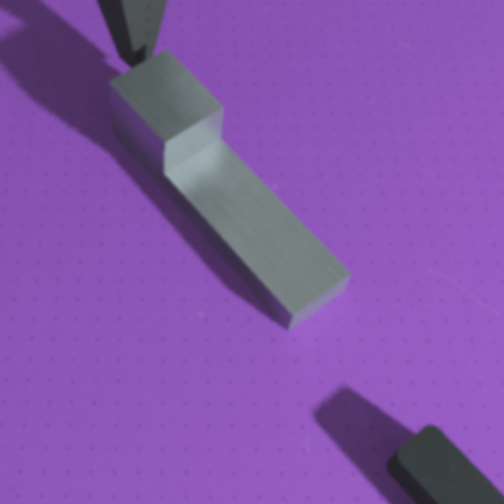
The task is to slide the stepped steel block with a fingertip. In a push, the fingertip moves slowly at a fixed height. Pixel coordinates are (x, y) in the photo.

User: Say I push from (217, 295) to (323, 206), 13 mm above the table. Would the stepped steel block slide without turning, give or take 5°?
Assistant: No.
